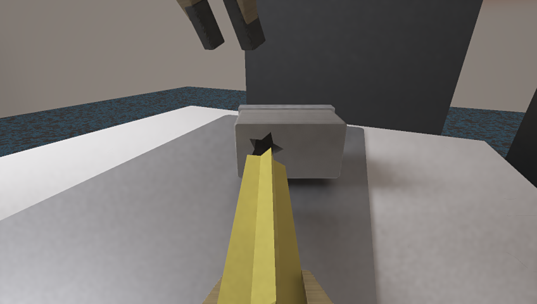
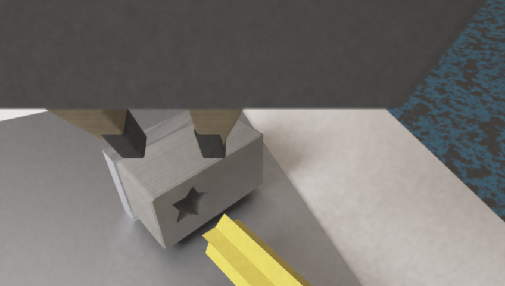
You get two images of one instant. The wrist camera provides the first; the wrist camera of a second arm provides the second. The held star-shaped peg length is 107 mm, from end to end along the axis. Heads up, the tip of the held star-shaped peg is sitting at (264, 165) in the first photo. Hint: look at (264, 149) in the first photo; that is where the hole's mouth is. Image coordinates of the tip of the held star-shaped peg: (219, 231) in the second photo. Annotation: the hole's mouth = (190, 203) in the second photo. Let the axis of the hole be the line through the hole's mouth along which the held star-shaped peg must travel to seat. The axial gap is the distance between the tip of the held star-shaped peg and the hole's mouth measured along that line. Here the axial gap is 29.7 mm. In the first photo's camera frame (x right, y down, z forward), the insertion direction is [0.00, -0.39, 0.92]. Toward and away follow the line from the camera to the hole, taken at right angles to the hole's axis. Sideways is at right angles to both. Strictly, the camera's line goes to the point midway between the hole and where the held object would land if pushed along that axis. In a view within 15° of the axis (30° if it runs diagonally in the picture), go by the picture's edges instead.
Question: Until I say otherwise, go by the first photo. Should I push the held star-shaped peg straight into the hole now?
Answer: Yes. It's lined up and straight, so slide it straight in.
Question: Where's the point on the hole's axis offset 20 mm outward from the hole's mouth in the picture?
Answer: (264, 159)
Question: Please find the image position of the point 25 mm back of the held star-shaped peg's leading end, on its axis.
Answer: (263, 183)
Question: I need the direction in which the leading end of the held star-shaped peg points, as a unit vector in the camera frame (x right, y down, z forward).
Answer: [0.00, -0.39, 0.92]
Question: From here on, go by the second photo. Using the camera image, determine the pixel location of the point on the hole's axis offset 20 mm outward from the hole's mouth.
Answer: (209, 222)
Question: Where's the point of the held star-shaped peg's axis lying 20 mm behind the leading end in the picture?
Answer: (241, 253)
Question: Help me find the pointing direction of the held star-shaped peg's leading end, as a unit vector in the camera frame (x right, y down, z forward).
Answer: [-0.67, -0.46, 0.58]
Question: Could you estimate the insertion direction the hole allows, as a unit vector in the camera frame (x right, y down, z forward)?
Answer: [-0.67, -0.47, 0.57]
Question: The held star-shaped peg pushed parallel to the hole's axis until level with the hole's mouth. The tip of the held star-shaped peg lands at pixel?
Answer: (190, 203)
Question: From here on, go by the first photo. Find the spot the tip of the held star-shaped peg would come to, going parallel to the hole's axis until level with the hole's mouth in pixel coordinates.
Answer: (264, 148)
